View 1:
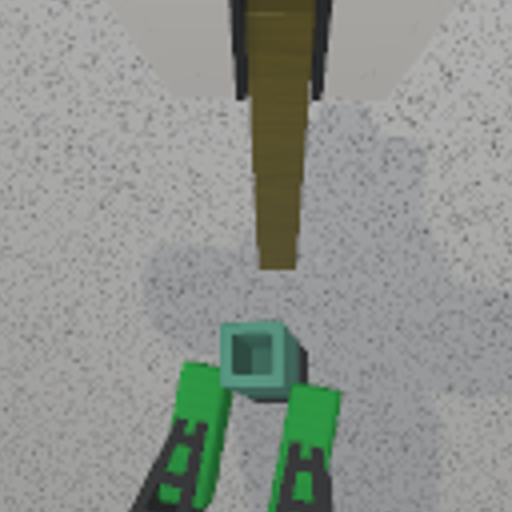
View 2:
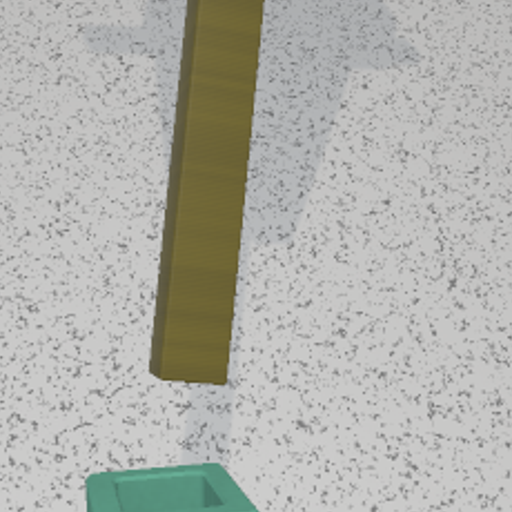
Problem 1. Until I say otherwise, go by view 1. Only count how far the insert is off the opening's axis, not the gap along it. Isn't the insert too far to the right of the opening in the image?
Yes

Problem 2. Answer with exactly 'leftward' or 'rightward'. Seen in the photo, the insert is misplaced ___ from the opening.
rightward

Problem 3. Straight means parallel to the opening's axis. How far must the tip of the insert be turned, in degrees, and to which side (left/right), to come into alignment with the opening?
8 degrees, right

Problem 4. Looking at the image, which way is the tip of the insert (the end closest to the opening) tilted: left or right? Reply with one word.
left

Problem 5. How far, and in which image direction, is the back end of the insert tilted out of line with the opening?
8° to the right

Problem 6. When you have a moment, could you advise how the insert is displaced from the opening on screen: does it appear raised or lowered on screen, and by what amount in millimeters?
Raised, 17.9 mm

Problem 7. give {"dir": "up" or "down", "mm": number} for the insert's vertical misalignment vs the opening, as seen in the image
{"dir": "up", "mm": 17.9}

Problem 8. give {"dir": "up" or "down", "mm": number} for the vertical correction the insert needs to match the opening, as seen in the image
{"dir": "down", "mm": 17.9}

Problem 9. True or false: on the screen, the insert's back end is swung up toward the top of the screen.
True

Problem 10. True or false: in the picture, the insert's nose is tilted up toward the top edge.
False

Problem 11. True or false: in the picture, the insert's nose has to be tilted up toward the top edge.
True
